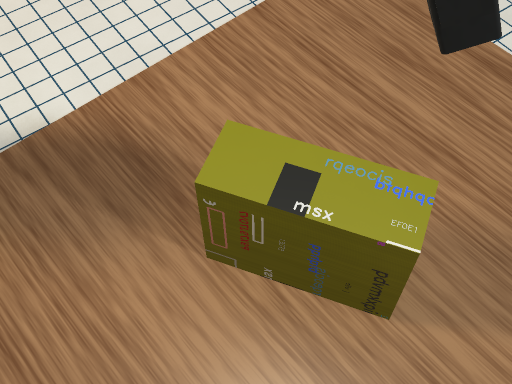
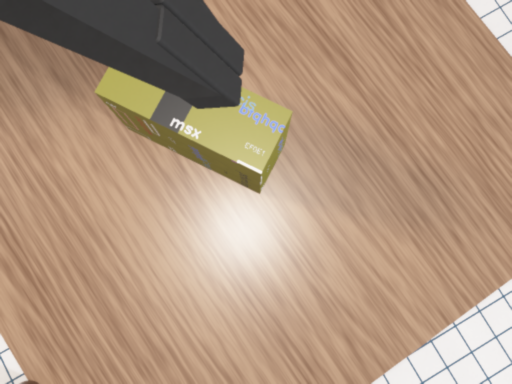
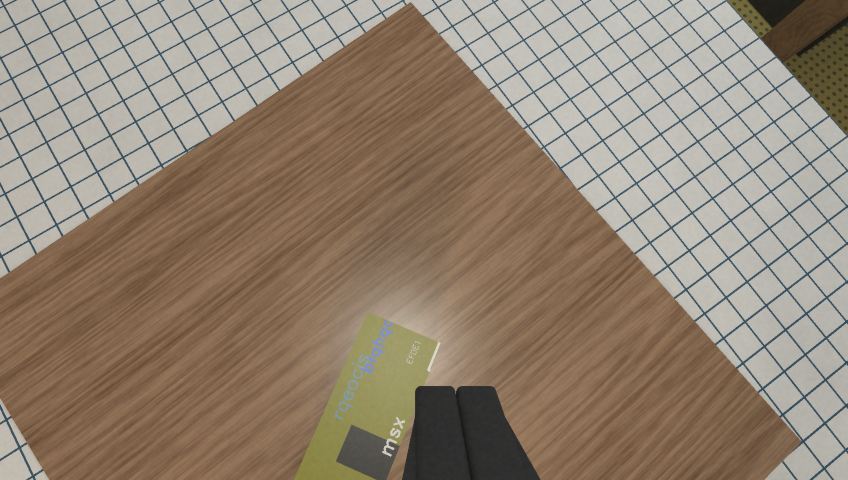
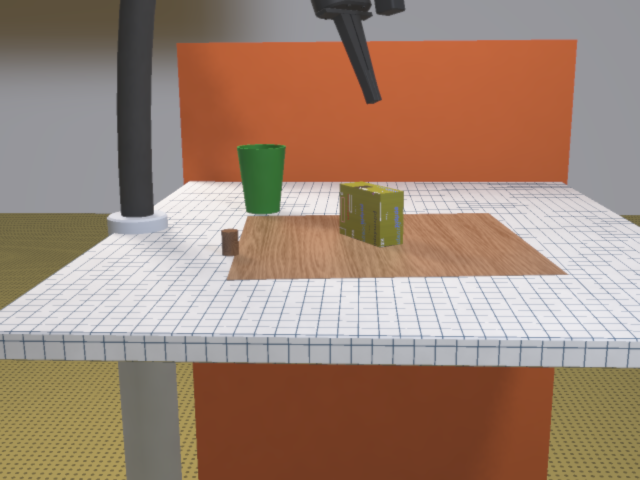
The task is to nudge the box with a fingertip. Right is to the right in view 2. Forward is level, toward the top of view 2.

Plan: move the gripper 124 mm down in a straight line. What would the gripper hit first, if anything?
The box
